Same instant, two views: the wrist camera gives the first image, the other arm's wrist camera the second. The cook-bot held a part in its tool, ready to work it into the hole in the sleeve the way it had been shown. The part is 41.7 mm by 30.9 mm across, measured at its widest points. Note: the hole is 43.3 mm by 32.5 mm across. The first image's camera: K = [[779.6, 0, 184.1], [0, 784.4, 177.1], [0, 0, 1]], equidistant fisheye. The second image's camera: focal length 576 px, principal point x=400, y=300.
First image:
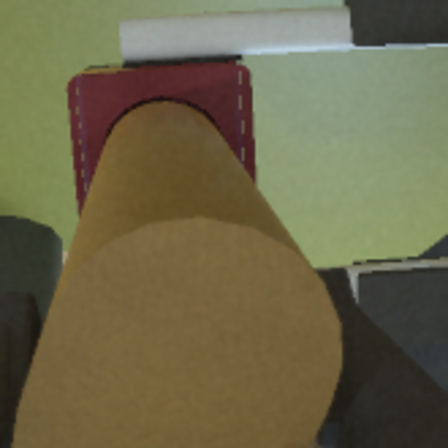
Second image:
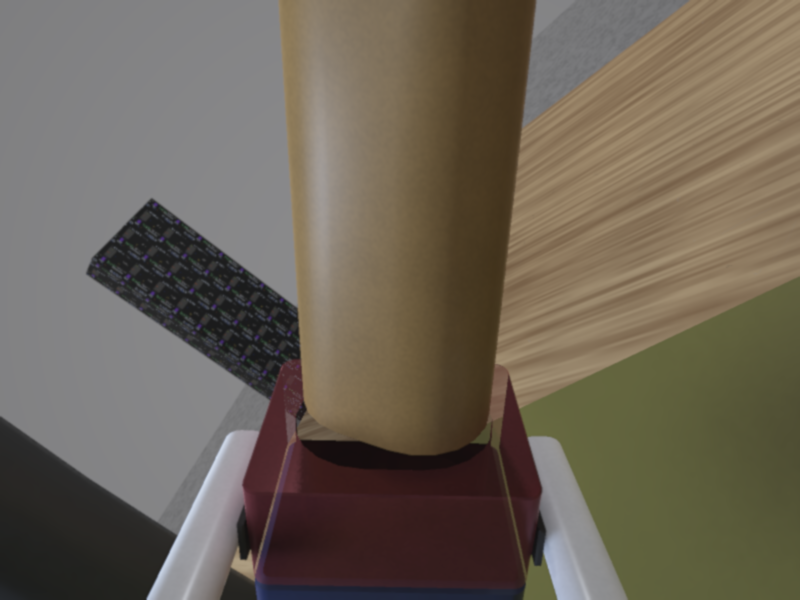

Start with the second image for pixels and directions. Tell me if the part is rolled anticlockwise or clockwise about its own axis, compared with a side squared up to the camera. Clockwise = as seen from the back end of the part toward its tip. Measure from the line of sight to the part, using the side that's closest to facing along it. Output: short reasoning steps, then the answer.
Across its tip, its midline runs from x=316, y=376 to x=484, y=426
Square to the camera, that would run from x=302, y=397 to x=488, y=401
So it's rolled about 24° clockwise
=> Clockwise
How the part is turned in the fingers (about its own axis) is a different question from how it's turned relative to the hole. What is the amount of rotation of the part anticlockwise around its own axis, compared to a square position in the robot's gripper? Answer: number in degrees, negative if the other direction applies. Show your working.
Across its tip, its midline runs from x=316, y=376 to x=484, y=426
Square in the fingers, that would run from x=302, y=397 to x=488, y=401
So it's rolled about 25° clockwise
=> -25
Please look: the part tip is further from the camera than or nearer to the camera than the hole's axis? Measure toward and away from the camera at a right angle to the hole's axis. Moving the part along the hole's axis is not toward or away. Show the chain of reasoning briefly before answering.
Tip at x=395, y=399, hole at x=394, y=417
Gap along the axis ≈ 3.0 mm
Pushed straight in, it lands at x=395, y=410
Its miss has a component of 6.8 px further from the camera
Scale that way ≈ 2.81 px/mm
Offset = 6.8 / 2.81 = 2.4 mm
=> Further
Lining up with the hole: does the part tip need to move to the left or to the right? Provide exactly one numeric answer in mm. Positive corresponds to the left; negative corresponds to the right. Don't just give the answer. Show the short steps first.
Tip at x=395, y=399, hole at x=394, y=417
Gap along the axis ≈ 3.0 mm
Pushed straight in, it lands at x=395, y=410
Its miss has a component of 1.0 px to the right
Scale that way ≈ 4.5 px/mm
Offset = 1.0 / 4.5 = 0.2 mm
=> +0.2
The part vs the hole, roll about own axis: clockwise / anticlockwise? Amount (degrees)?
Clockwise, 25°
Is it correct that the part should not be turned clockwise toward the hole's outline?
Yes
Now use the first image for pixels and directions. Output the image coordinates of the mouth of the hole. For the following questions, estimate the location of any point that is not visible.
x=166, y=181
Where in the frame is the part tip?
x=156, y=184
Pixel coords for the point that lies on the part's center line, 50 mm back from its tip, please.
x=160, y=237
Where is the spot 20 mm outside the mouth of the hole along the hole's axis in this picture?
x=168, y=199
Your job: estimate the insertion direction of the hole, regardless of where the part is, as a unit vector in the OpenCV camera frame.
[-0.05, -0.19, 0.98]
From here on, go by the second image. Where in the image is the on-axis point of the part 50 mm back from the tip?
x=400, y=176
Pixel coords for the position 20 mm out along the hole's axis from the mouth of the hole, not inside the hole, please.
x=395, y=339
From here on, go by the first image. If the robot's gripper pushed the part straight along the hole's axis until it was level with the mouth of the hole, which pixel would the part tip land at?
x=156, y=181
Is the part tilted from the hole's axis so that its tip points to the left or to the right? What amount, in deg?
0°
